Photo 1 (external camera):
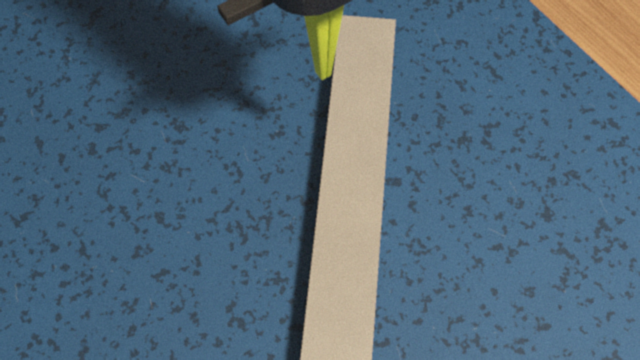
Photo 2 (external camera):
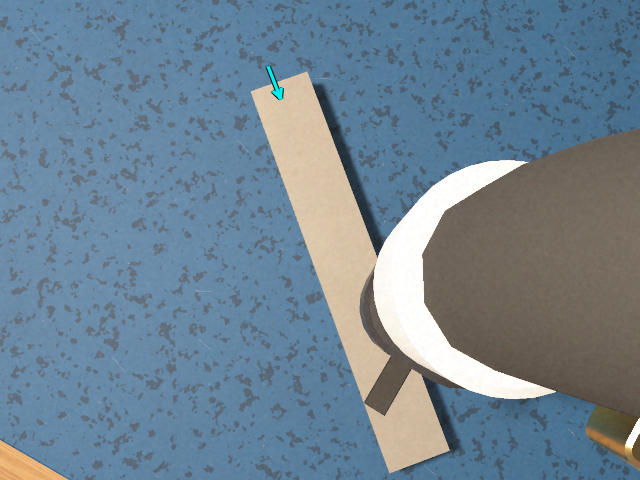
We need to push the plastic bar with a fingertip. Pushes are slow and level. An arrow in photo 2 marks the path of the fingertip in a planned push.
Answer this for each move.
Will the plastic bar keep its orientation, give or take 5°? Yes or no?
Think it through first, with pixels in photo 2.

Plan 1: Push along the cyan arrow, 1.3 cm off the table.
Center of mass: [346, 266]
Path: [268, 67] to [280, 97]
The line of the push goes through the center of mass.
That leaves almost no lever to turn it.
Answer: Yes
